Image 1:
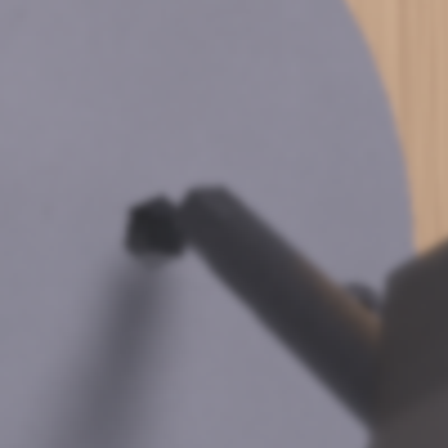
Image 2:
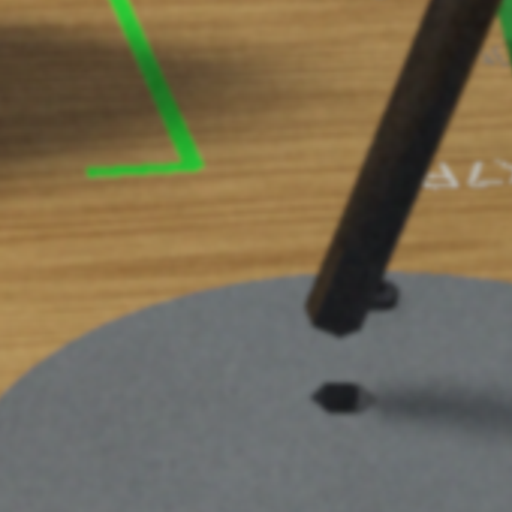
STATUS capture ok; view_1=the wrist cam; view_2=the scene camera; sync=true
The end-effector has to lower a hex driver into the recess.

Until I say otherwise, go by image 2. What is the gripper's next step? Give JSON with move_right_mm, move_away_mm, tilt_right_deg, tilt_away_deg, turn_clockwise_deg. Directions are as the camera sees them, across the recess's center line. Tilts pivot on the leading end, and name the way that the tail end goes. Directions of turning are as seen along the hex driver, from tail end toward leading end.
{"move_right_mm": 1.9, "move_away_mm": 0.5, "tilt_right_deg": -16, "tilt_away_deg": 6, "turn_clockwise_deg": -15}

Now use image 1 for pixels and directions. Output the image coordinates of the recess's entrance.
(157, 232)

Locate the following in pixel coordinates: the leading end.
(204, 215)

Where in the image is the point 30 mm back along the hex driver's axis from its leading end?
(322, 326)

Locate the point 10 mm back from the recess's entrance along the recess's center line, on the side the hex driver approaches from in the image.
(208, 237)

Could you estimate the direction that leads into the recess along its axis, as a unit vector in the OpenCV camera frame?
[-0.56, -0.02, 0.83]

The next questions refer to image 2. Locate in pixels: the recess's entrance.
(343, 398)

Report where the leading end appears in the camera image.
(331, 321)

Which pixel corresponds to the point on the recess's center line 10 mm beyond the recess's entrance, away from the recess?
(349, 314)

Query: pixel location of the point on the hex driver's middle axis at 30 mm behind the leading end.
(435, 73)

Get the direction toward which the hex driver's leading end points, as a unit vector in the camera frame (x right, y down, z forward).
[-0.32, 0.71, 0.63]

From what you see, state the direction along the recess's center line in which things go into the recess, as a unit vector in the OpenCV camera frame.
[-0.05, 0.82, 0.57]

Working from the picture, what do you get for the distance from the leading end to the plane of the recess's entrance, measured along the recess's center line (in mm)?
9 mm

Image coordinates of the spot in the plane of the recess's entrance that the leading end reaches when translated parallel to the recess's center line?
(325, 399)

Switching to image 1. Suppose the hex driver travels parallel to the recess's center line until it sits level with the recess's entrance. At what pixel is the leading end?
(156, 211)
